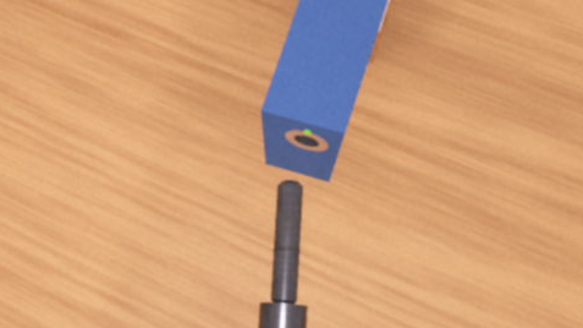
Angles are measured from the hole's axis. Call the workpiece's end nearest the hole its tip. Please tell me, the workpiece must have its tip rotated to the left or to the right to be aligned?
To the right.
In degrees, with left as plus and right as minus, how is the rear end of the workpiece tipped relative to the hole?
-15°
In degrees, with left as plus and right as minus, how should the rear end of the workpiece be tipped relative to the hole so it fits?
+15°
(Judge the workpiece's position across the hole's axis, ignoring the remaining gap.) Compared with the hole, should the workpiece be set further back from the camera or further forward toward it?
Further back
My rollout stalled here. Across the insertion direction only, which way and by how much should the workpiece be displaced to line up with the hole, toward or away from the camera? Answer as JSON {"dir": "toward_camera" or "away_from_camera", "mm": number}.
{"dir": "away_from_camera", "mm": 9.8}
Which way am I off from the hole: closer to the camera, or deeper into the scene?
Closer to the camera.
